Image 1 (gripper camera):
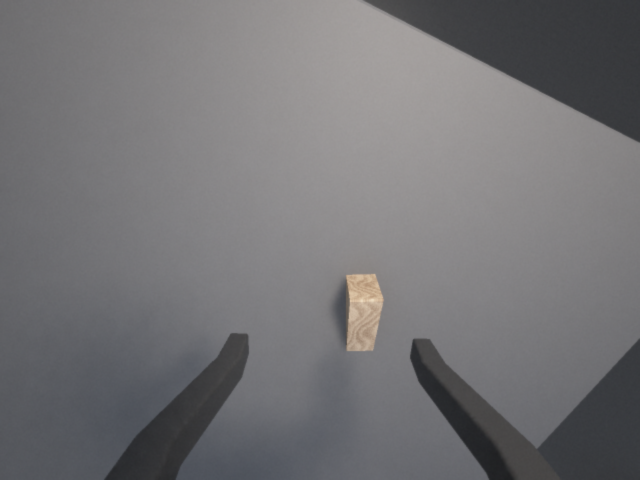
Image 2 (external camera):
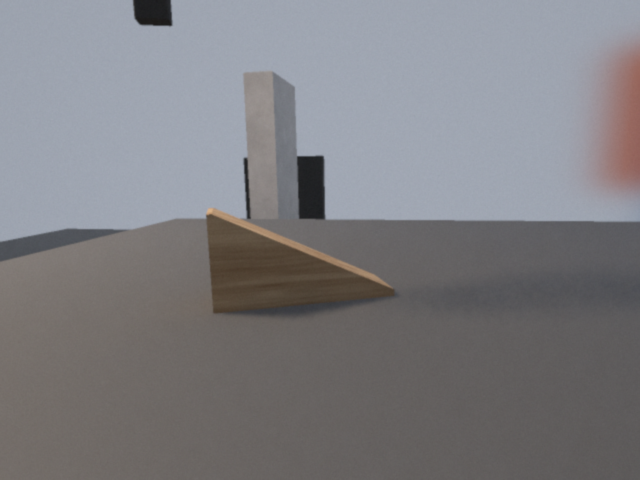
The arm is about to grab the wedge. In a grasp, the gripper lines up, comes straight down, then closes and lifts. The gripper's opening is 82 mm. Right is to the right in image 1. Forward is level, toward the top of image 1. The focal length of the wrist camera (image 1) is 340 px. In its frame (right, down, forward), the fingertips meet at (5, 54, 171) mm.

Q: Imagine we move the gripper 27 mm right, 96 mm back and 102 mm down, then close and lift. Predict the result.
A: A finger catches its edge, and pushes it aside.

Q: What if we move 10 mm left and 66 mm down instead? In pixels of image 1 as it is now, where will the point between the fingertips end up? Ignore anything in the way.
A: (312, 283)

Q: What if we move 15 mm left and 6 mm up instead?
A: (300, 354)

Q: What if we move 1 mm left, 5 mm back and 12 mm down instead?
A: (326, 339)

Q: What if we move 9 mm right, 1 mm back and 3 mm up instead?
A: (349, 352)

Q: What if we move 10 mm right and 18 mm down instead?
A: (347, 325)

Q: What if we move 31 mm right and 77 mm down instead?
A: (369, 275)

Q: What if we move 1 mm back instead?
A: (330, 347)

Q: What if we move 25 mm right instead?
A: (379, 346)
